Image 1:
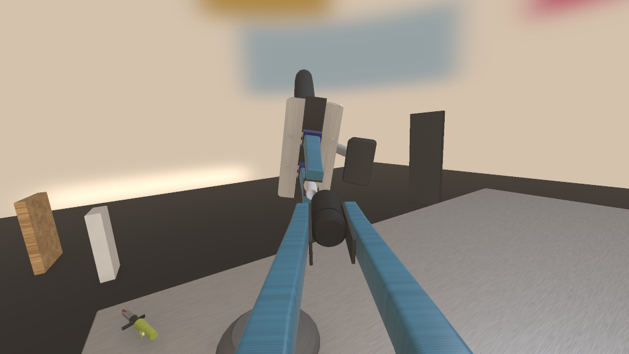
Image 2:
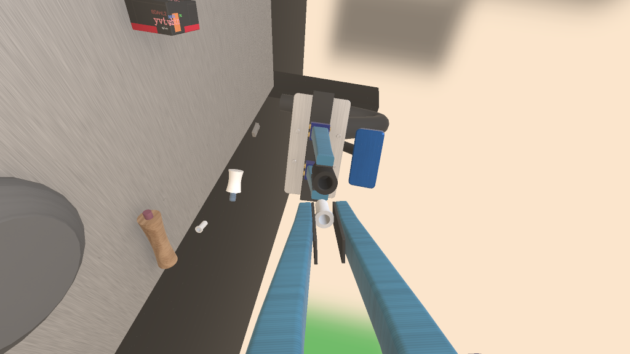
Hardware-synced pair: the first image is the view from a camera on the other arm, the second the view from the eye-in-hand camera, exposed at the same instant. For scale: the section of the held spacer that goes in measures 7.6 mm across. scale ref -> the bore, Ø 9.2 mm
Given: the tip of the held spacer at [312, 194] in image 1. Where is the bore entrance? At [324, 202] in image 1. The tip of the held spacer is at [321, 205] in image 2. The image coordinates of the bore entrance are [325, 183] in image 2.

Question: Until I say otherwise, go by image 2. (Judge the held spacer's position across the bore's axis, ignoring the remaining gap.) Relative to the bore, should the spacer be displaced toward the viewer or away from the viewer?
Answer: Toward the viewer

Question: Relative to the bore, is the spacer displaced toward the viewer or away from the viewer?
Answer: Away from the viewer

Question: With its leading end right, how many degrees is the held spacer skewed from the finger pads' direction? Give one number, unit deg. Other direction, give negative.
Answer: -1
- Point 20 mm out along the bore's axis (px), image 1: [322, 189]
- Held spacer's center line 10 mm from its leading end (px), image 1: [311, 188]
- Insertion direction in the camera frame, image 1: [0.02, 0.32, -0.95]
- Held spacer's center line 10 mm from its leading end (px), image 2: [323, 213]
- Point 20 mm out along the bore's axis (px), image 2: [328, 194]
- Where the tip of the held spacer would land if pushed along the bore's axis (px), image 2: [319, 193]
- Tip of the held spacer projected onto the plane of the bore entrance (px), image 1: [312, 207]
